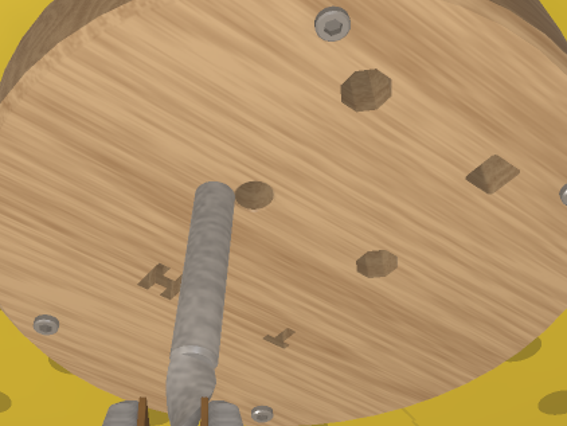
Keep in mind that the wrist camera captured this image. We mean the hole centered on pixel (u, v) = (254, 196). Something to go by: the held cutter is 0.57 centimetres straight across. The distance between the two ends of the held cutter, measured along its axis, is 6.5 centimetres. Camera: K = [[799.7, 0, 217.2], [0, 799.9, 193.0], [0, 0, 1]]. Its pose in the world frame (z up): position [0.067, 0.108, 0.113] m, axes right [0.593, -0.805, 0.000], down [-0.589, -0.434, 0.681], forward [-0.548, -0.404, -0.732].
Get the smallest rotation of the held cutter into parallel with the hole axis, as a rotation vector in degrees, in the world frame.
[4, 3, 0]
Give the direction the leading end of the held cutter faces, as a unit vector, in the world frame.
[0.06, -0.07, -1.00]
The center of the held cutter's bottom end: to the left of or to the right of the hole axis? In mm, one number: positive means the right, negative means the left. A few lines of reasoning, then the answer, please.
Leading end at (215, 193), hole at (254, 196)
Gap along the axis ≈ 10.2 mm
Pushed straight in, it lands at (215, 147)
Its miss has a component of 37.7 px to the left
Scale that way ≈ 6.41 px/mm
Offset = 37.7 / 6.41 = 5.9 mm
Answer: -5.9
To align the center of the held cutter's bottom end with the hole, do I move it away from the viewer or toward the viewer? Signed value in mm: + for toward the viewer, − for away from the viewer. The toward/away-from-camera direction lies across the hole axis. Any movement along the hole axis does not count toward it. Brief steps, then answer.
Leading end at (215, 193), hole at (254, 196)
Gap along the axis ≈ 10.2 mm
Pushed straight in, it lands at (215, 147)
Its miss has a component of 50.1 px toward the viewer
Scale that way ≈ 4.8 px/mm
Offset = 50.1 / 4.8 = 10.4 mm
Answer: -10.4
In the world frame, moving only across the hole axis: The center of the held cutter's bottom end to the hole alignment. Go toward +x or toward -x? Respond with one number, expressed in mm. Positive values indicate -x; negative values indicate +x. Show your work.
Move to the right ≈ 5.9 mm, along [0.62, -0.78, 0.00]
Move away from the viewer ≈ 10.4 mm, along [-0.78, -0.62, 0.00]
x: 5.9 × 0.62 + 10.4 × -0.78 = -4.5 mm
Answer: +4.5
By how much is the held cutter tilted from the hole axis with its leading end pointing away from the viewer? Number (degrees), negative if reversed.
0
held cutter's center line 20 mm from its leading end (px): (201, 303)
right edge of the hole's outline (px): (273, 196)
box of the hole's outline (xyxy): [235, 182, 273, 210]
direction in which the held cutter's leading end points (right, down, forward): [0.09, -0.68, 0.72]
